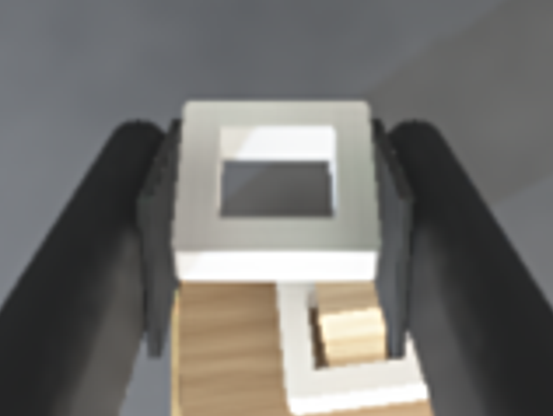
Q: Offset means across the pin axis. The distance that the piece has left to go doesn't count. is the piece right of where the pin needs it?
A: no
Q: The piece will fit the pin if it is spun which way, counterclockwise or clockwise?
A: counterclockwise
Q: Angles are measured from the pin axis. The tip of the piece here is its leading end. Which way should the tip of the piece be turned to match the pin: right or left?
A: Right
